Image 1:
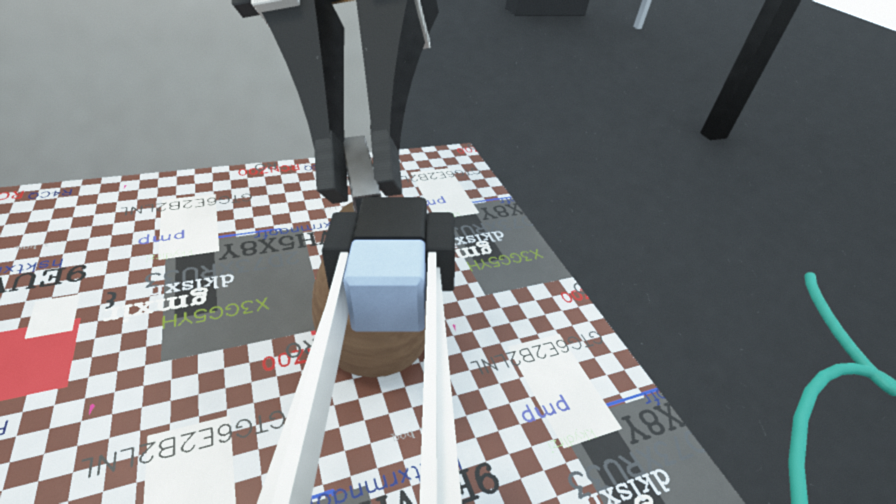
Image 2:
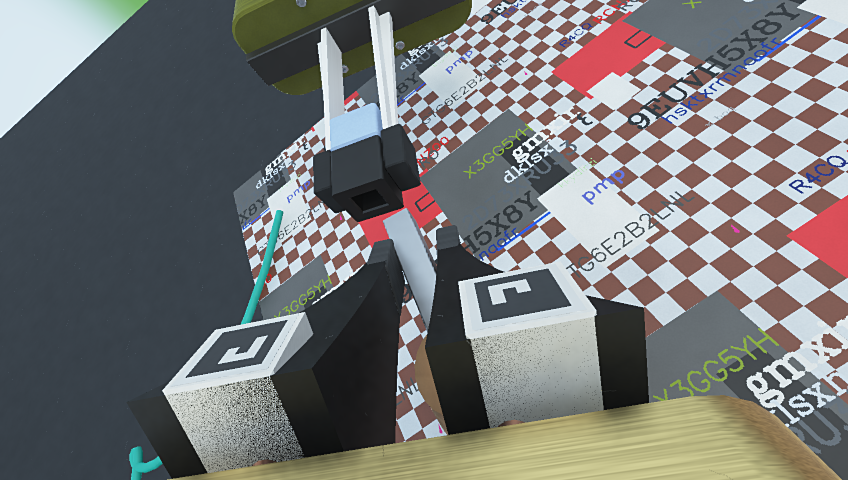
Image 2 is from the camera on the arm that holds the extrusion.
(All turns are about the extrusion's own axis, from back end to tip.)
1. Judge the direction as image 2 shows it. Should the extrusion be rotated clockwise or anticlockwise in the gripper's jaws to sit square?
Clockwise
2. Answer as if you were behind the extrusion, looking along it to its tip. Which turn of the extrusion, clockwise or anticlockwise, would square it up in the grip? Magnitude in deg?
9° clockwise
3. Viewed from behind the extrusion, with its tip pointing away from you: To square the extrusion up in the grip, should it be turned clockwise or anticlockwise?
Clockwise
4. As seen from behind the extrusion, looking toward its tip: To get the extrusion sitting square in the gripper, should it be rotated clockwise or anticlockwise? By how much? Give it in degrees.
9° clockwise
